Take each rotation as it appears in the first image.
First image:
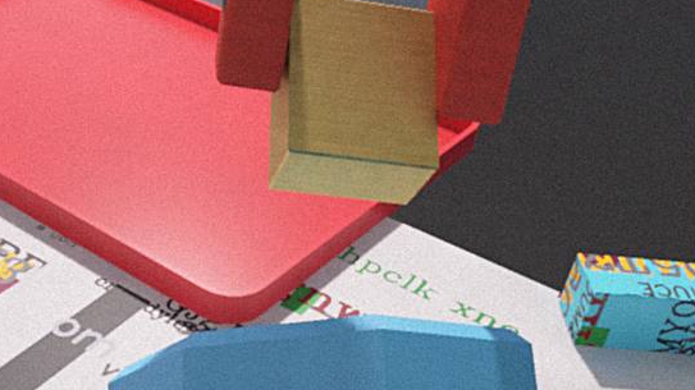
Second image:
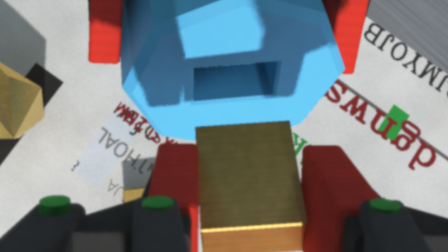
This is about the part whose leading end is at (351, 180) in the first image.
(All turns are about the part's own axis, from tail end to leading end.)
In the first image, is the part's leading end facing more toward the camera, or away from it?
toward

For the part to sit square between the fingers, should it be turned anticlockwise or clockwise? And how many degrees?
anticlockwise, 4°
